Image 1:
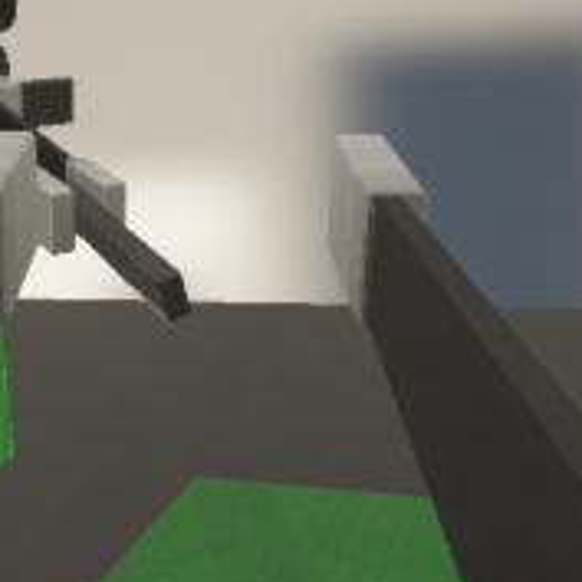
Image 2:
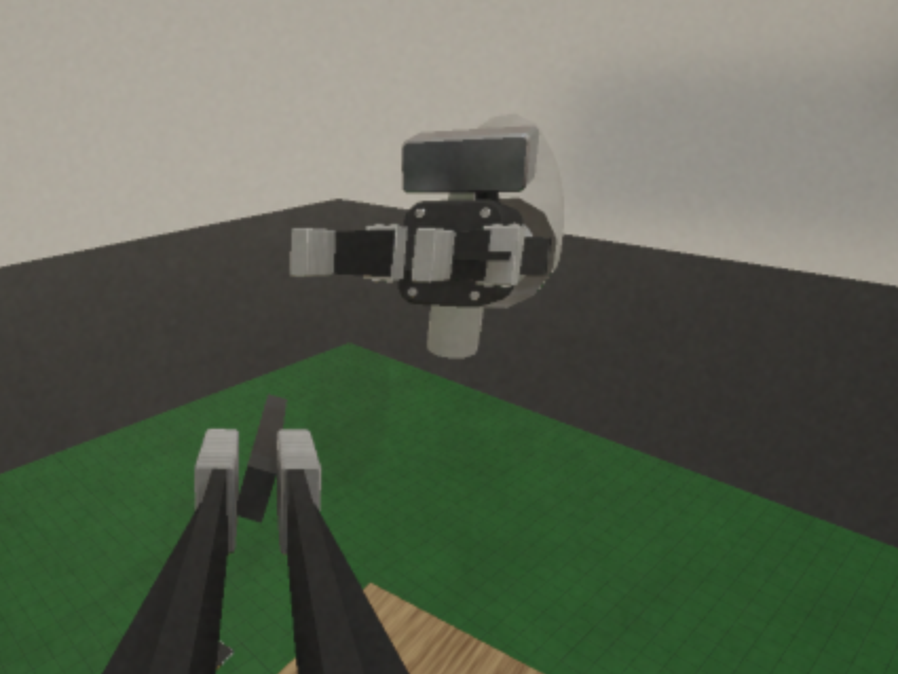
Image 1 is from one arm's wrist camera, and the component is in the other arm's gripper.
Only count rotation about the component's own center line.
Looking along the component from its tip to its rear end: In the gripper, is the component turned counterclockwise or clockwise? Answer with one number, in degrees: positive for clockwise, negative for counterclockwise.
-15
